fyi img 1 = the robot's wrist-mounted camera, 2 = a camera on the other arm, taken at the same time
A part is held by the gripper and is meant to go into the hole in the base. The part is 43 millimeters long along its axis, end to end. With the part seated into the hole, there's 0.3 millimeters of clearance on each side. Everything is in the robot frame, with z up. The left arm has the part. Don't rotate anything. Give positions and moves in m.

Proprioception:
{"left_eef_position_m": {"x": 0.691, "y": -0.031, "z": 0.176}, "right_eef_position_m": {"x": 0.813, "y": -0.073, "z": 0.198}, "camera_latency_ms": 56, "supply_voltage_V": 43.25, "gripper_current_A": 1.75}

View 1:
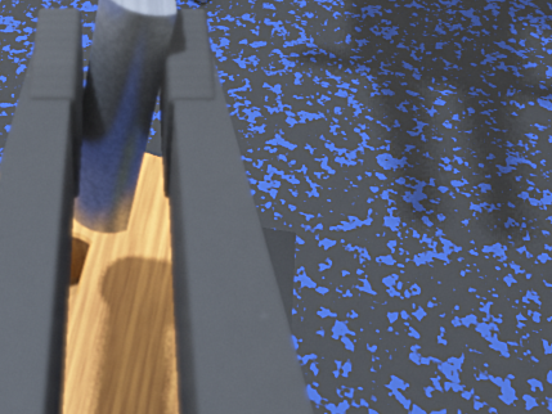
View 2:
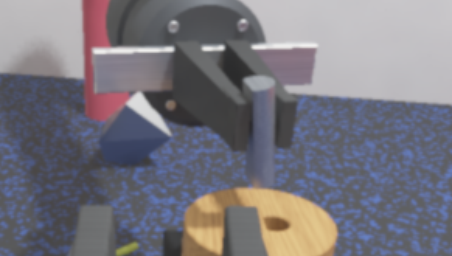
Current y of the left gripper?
-0.031
